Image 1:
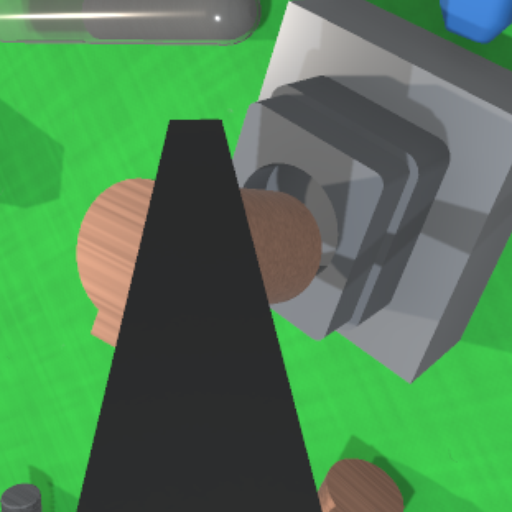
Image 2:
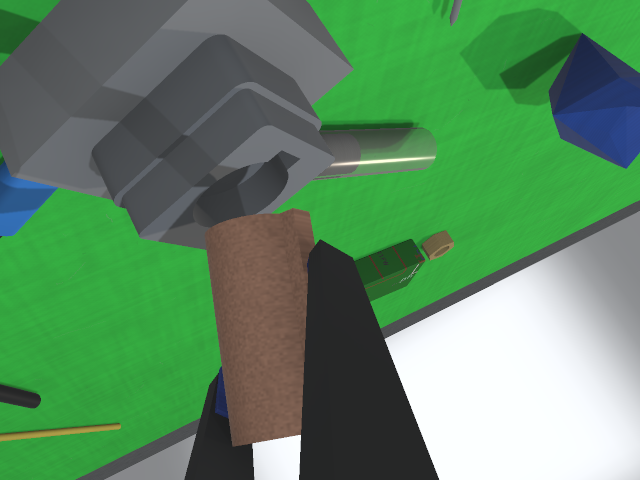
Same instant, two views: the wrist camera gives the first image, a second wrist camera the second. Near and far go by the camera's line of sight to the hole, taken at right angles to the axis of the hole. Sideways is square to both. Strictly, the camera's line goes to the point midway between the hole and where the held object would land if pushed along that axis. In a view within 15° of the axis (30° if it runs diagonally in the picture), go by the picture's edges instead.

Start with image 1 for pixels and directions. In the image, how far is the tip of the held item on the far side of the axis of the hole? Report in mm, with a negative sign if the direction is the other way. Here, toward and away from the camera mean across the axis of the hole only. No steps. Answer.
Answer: -2.4

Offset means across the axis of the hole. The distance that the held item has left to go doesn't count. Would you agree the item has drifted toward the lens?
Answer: Yes

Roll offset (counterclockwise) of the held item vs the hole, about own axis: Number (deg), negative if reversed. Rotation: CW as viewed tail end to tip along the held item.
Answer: 9

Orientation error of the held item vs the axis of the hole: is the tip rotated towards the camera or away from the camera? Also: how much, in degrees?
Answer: 17° away

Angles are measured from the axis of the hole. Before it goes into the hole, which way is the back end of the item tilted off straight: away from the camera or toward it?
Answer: The back end is tilted 17° toward the camera.

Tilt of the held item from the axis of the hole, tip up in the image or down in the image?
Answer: Down
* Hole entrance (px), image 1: (286, 222)
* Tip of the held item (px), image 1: (269, 246)
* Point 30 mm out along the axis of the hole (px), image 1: (195, 264)
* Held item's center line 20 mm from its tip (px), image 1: (223, 248)
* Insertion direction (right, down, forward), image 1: [0.60, -0.19, 0.77]
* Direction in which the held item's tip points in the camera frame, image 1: [0.45, 0.10, 0.89]
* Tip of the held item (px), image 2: (252, 229)
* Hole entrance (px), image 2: (241, 196)
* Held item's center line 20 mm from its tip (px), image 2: (265, 311)
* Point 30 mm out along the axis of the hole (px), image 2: (296, 296)
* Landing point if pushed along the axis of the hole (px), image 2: (232, 193)
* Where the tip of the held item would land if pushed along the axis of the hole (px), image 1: (300, 231)
